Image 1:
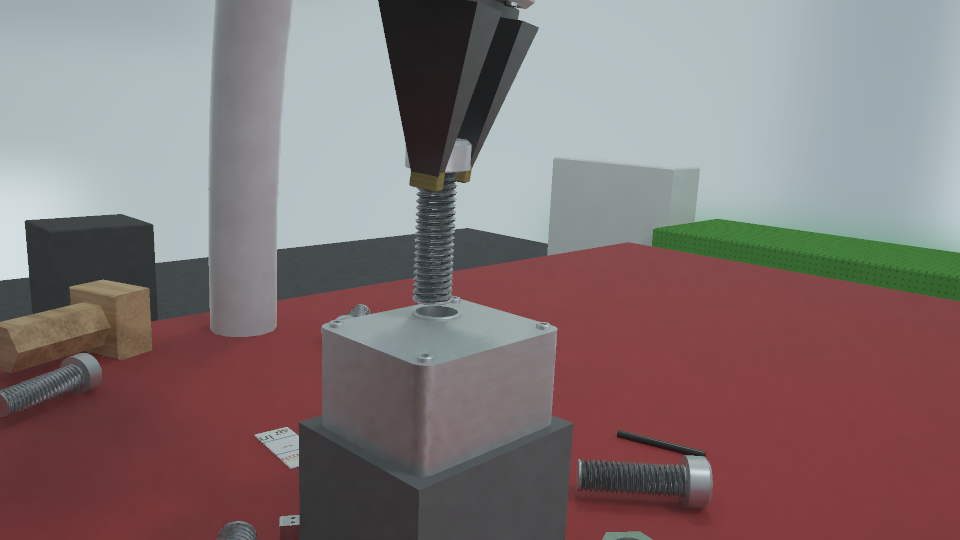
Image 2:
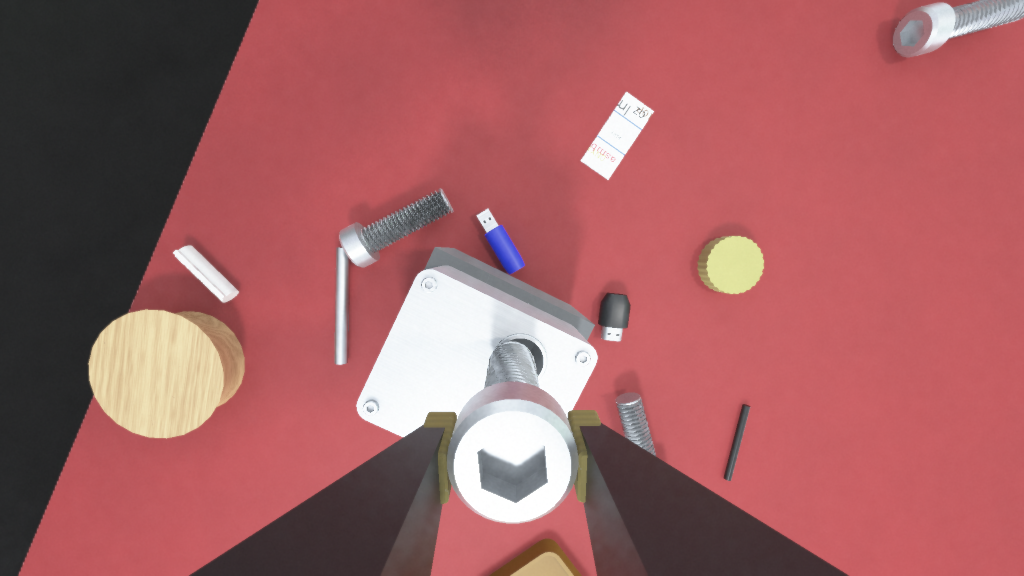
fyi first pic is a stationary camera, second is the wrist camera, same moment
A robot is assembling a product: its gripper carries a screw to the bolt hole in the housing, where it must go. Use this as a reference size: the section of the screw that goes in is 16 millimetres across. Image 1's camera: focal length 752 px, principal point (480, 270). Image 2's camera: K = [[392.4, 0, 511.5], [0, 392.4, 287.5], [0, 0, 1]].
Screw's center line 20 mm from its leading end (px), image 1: (434, 251)
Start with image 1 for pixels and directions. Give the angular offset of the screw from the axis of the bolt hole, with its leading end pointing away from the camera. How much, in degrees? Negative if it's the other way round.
+1
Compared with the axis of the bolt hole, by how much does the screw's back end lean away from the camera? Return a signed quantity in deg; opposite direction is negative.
-1
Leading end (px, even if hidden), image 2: (511, 363)
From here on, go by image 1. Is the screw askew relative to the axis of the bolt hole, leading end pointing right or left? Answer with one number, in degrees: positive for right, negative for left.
-1
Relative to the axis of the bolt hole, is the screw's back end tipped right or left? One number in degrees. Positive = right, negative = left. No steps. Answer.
+1
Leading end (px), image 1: (432, 300)
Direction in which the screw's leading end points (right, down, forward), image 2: [0.00, -0.11, 0.99]
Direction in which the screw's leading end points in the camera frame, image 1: [-0.05, 0.97, 0.23]
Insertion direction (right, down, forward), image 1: [-0.04, 0.98, 0.21]
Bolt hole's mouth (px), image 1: (436, 311)
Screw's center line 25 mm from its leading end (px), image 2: (511, 390)
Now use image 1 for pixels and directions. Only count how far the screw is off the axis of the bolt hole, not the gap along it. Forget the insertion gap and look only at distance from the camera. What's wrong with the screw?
Too close to the camera.
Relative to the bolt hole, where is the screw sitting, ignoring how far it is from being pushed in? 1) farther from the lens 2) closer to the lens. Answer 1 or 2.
2
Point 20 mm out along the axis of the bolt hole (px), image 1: (438, 262)
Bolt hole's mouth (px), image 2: (520, 361)
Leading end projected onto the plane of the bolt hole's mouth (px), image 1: (431, 312)
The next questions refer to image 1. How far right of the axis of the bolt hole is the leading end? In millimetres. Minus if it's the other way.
-2.0
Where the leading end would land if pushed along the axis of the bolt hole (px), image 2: (511, 358)
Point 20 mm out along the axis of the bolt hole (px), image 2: (522, 379)
